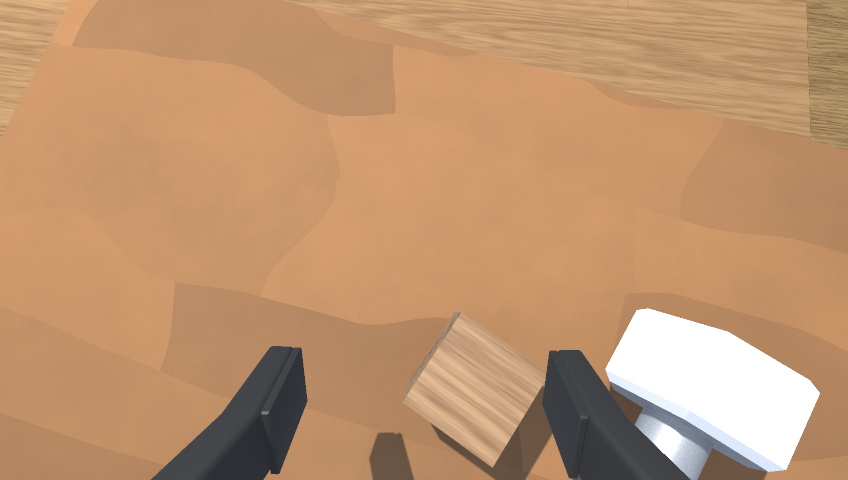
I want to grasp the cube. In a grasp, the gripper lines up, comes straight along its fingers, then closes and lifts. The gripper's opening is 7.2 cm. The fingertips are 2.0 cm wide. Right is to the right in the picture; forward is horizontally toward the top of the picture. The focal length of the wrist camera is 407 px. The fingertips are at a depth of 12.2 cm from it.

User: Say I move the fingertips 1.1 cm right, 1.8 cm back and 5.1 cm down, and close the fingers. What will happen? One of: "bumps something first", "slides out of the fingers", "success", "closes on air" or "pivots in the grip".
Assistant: success

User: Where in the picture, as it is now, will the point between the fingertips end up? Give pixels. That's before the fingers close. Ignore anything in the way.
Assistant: [451, 402]

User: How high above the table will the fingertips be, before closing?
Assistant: 1.4 cm

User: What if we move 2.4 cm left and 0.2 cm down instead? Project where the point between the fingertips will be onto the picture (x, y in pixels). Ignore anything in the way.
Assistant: [347, 374]
